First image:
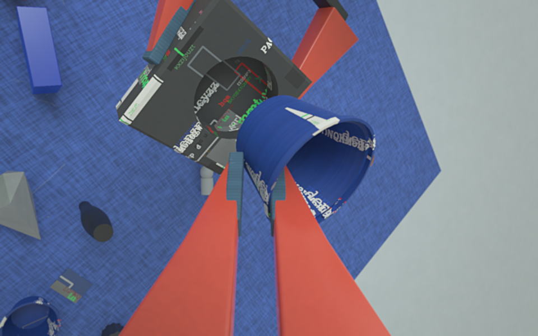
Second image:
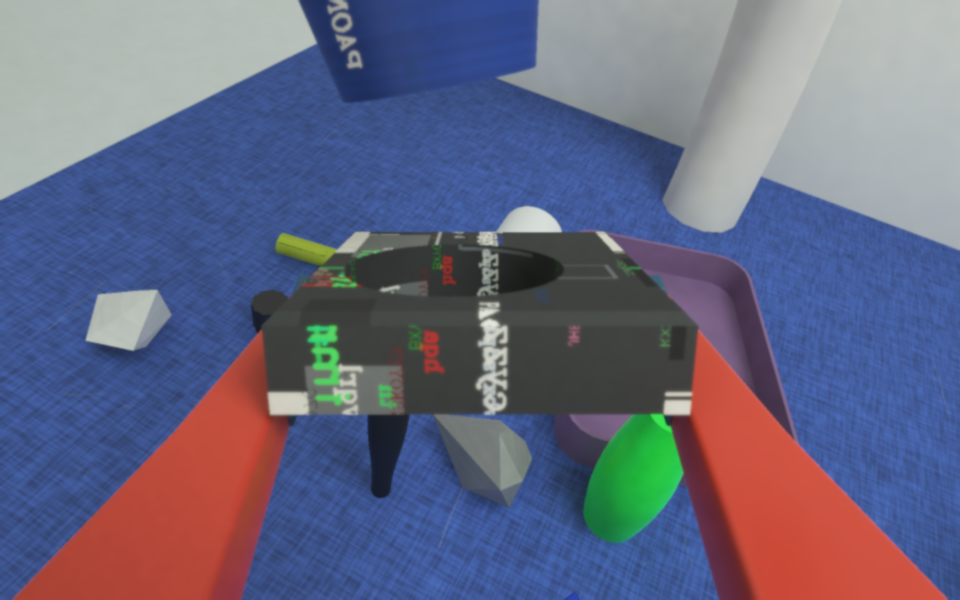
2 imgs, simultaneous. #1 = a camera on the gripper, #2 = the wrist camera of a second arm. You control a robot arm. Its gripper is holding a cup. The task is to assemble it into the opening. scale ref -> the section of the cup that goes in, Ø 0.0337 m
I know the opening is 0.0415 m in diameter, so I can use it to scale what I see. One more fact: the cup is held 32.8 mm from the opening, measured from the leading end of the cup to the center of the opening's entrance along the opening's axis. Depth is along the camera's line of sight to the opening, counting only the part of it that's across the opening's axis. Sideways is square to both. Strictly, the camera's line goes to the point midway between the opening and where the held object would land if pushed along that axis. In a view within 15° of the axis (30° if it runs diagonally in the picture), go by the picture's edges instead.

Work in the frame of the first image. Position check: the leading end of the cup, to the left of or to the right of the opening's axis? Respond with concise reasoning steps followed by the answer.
Leading end at (272,133), opening at (237,100)
Gap along the axis ≈ 32.8 mm
Pushed straight in, it lands at (243,99)
Its miss has a component of 5.1 px to the right
Scale that way ≈ 2.14 px/mm
Offset = 5.1 / 2.14 = 2.4 mm
Answer: right
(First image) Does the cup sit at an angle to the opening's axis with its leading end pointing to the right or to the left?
left
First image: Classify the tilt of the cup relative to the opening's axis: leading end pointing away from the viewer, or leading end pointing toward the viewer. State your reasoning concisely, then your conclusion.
If it were straight, the cup would be seen about 39° from end-on
It's seen about 48° from end-on
Its back end leans 48 - 39 = 9° away from the viewer, so its leading end points toward the viewer
Answer: toward
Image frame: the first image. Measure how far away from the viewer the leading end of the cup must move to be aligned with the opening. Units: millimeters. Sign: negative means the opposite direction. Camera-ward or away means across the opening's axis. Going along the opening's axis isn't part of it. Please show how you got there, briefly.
The first image: leading end at (272,133), opening at (237,100)
The second image: leading end at (439,83), opening at (454,266)
Let g be the gap along the axis, d the offset away from the first image's camera, and s the offset to the right in the first image
s ≈ 2.4 mm
In the first image it looks 18.7 mm out along the axis: 0.53 g + 0.85 d - 0.01 s = 18.7
In the second image it looks 31.5 mm out along the axis: 0.97 g + 0.06 d - 0.23 s = 31.5
Solving: g = 33.0 mm, d = 1.5 mm
Answer: -1.5
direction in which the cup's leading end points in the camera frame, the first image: [-0.56, -0.55, 0.62]
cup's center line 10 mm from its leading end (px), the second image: (427,21)
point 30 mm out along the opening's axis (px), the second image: (452,101)
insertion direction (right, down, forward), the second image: [0.00, 0.96, 0.28]
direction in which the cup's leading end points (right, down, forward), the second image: [0.17, 0.92, 0.36]
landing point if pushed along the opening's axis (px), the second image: (442,268)
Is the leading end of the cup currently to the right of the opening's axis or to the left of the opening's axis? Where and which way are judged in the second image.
left
